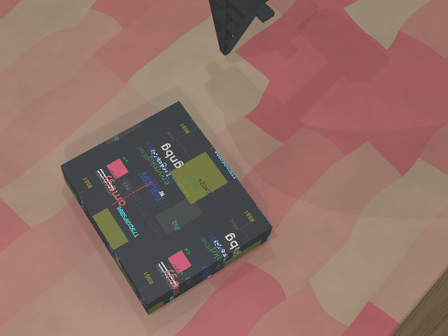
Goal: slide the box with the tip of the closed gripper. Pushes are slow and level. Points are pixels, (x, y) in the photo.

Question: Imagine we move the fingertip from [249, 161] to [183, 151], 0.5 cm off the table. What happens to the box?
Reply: It slides, and turns counterclockwise by about 15° (seen from above).
